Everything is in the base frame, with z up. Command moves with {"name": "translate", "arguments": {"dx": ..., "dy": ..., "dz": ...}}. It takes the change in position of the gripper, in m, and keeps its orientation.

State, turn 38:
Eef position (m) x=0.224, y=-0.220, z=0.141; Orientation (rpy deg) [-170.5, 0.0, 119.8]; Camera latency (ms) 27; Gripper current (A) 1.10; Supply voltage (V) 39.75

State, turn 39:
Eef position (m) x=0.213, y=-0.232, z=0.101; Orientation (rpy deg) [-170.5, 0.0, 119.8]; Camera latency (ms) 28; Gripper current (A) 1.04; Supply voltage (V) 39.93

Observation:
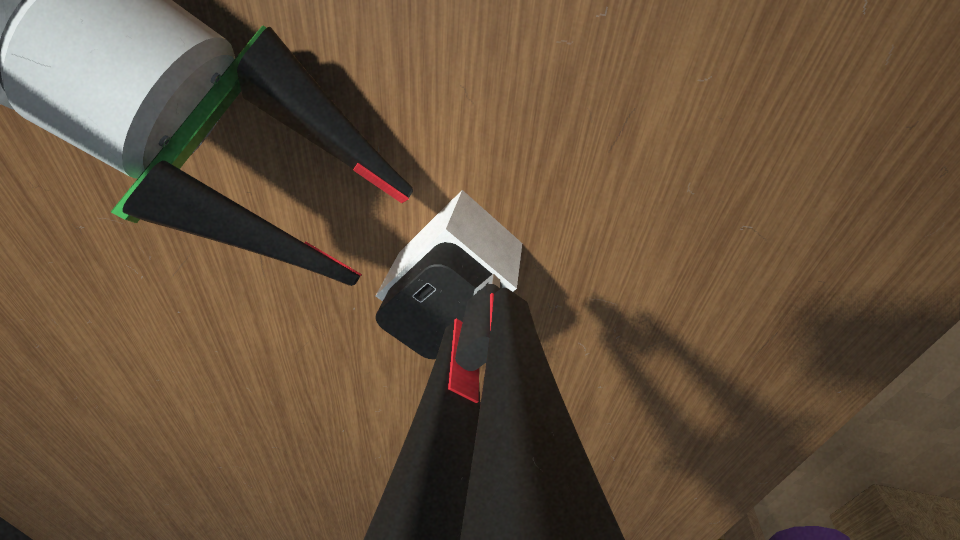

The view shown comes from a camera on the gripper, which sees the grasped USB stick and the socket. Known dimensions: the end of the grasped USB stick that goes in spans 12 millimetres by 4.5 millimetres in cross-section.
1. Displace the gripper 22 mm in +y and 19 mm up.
{"name": "translate", "arguments": {"dx": 0.000, "dy": 0.022, "dz": 0.019}}
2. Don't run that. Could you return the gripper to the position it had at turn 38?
{"name": "translate", "arguments": {"dx": 0.011, "dy": 0.012, "dz": 0.040}}
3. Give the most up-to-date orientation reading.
[-170.5, 0.0, 119.8]
